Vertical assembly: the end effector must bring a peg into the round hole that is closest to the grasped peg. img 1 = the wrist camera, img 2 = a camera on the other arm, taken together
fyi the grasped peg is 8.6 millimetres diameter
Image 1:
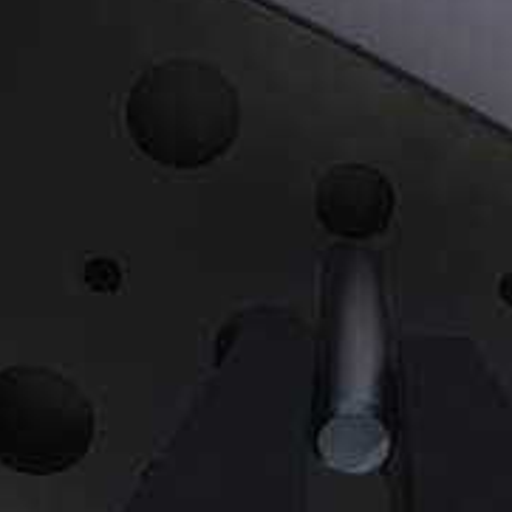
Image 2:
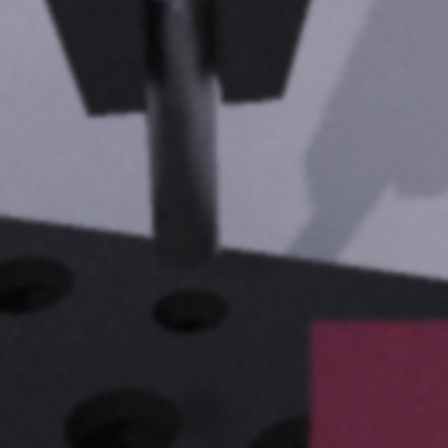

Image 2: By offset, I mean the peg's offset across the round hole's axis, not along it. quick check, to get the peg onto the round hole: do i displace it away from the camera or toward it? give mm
away from the camera, 5 mm
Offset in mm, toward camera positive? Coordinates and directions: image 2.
5 mm
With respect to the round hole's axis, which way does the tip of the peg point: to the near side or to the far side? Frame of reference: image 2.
far side
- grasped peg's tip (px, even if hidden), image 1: [351, 268]
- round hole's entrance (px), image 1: [355, 201]
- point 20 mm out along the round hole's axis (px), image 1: [357, 246]
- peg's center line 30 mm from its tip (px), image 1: [353, 392]
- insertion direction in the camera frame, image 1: [0.01, -0.46, 0.89]
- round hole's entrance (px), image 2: [190, 310]
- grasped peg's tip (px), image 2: [187, 252]
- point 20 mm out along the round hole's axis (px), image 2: [182, 185]
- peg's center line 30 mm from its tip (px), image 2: [178, 54]
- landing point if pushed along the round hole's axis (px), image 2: [192, 332]
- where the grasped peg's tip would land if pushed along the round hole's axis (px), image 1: [351, 237]
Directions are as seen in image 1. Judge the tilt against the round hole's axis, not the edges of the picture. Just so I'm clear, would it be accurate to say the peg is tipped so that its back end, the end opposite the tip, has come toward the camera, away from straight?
No
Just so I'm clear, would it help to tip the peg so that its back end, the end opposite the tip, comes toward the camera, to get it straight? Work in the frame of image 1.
Yes
